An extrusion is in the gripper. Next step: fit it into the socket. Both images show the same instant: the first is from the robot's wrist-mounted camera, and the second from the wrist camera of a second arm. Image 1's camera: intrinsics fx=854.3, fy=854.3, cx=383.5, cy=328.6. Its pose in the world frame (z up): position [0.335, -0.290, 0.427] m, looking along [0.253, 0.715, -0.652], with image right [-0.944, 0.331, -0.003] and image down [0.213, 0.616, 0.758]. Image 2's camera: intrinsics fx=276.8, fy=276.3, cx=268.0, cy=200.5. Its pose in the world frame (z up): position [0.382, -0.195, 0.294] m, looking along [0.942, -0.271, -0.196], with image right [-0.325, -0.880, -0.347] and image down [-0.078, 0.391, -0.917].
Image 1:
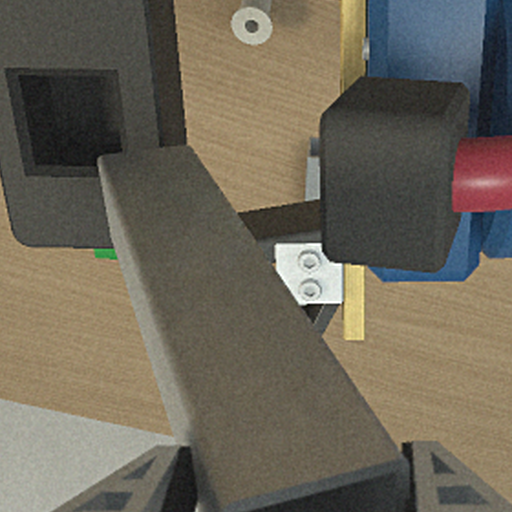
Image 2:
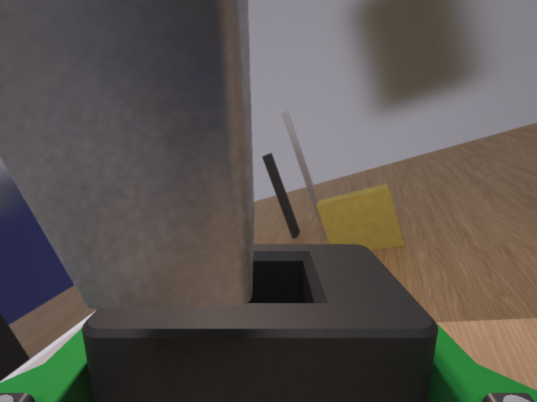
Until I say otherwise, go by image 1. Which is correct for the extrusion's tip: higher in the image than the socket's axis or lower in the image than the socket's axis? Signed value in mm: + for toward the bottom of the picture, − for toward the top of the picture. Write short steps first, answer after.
Leading end at [152, 194], socket at [70, 124]
Gap along the axis ≈ 14.3 mm
Pushed straight in, it lands at [165, 173]
Its miss has a component of 49.6 px toward the bottom of the picture
Scale that way ≈ 4.33 px/mm
Offset = 49.6 / 4.33 = 11.5 mm
So: 11.5
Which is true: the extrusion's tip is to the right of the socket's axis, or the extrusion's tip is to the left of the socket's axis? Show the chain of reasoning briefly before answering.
Leading end at [152, 194], socket at [70, 124]
Gap along the axis ≈ 14.3 mm
Pushed straight in, it lands at [165, 173]
Its miss has a component of 88.2 px to the right
Scale that way ≈ 4.39 px/mm
Offset = 88.2 / 4.39 = 20.1 mm
So: right
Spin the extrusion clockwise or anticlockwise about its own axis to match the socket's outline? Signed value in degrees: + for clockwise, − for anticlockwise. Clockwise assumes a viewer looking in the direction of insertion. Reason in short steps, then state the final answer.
Across its leading end, its midline runs from [104, 201] to [198, 188]
Matched to the socket, that would run from [104, 200] to [198, 189]
So it's rolled about 2° anticlockwise
So: 2
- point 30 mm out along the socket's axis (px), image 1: [22, 167]
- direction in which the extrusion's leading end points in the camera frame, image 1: [-0.37, -0.45, 0.81]
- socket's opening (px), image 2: [263, 272]
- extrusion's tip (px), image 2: [185, 248]
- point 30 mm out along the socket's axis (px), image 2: [263, 139]
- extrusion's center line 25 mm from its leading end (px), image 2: [144, 59]
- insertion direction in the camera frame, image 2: [0.00, 0.98, 0.22]
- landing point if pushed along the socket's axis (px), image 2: [191, 332]
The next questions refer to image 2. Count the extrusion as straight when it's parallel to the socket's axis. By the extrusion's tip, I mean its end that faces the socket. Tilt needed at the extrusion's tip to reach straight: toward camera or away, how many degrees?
Toward, 21°
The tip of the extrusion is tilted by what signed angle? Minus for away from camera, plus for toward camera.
-21°
